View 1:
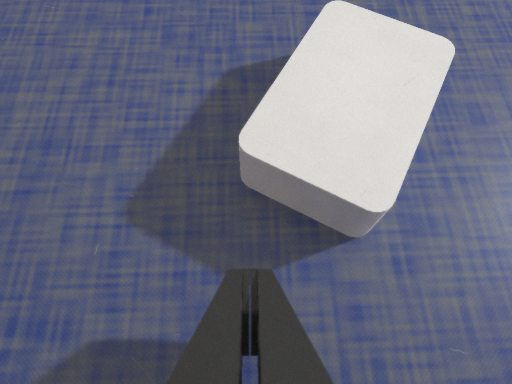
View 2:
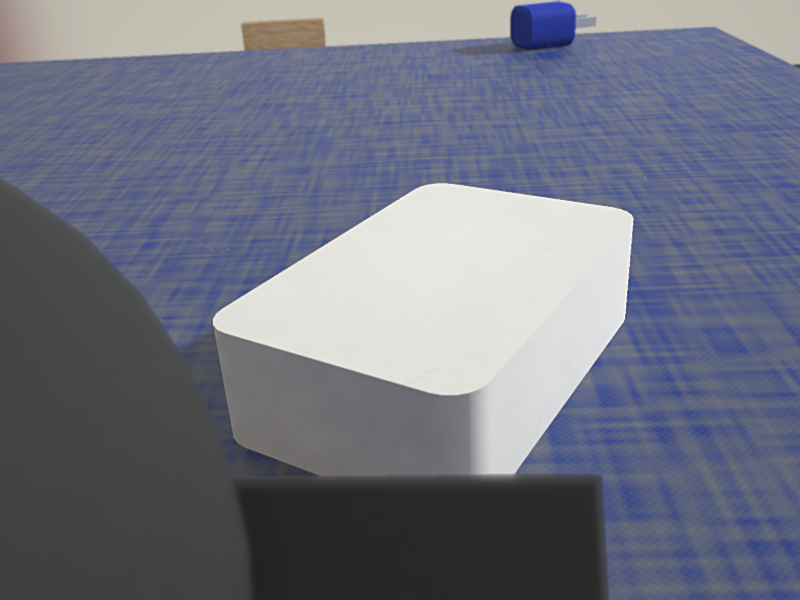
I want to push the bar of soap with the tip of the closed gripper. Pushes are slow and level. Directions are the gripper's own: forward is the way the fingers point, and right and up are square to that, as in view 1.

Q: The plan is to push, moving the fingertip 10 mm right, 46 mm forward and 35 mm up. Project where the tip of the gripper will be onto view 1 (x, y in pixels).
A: (274, 138)

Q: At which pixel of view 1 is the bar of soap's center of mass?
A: (346, 111)

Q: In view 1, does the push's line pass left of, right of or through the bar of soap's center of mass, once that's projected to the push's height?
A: Left of it

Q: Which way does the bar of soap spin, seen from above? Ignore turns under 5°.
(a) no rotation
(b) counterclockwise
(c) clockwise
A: c
